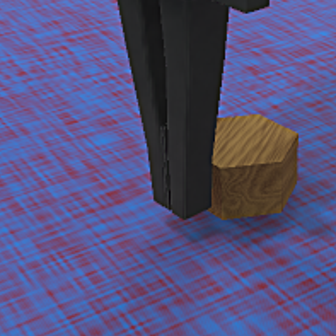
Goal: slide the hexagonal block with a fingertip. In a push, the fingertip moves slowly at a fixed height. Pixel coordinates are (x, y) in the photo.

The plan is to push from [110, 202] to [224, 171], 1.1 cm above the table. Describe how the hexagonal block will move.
It slides along with almost no turn.
